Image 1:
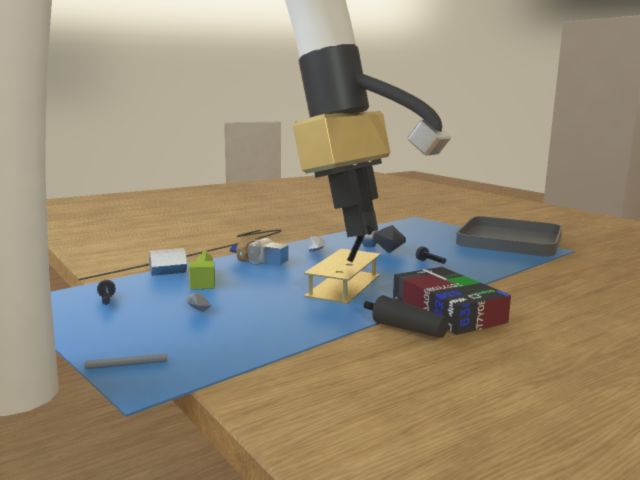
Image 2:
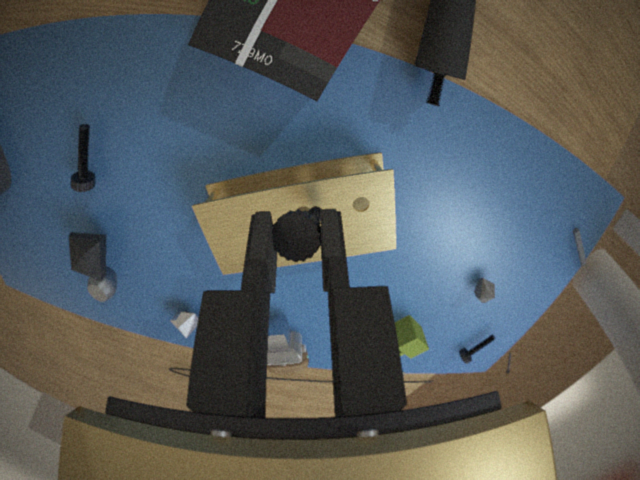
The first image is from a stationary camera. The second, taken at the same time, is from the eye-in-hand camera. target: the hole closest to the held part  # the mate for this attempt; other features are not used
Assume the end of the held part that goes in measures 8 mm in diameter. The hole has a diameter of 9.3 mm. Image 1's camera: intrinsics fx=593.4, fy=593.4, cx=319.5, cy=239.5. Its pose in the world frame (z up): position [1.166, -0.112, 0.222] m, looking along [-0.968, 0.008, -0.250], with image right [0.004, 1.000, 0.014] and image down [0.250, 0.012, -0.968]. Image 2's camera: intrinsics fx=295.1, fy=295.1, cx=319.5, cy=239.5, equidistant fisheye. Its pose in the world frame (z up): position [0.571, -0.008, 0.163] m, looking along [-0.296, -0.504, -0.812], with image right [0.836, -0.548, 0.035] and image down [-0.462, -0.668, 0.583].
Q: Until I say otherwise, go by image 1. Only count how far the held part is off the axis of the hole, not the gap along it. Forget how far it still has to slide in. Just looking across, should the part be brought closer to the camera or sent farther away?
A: farther away
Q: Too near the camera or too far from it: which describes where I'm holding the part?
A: Too near the camera.
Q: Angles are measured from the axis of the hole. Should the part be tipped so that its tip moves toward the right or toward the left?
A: Its tip should move toward the right.
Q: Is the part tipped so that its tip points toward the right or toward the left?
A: Its tip points toward the left.
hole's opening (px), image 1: [349, 264]
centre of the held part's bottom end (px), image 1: [349, 261]
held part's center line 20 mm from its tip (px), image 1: [356, 245]
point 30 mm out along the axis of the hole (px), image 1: [350, 238]
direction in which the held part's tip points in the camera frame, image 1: [-0.38, 0.89, 0.23]
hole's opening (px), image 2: [303, 213]
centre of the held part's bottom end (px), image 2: [316, 213]
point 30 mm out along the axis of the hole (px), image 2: [302, 248]
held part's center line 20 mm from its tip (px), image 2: [308, 222]
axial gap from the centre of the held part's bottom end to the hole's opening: 6.5 mm
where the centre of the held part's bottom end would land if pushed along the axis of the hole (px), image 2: [316, 207]
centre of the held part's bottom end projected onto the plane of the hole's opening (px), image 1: [349, 266]
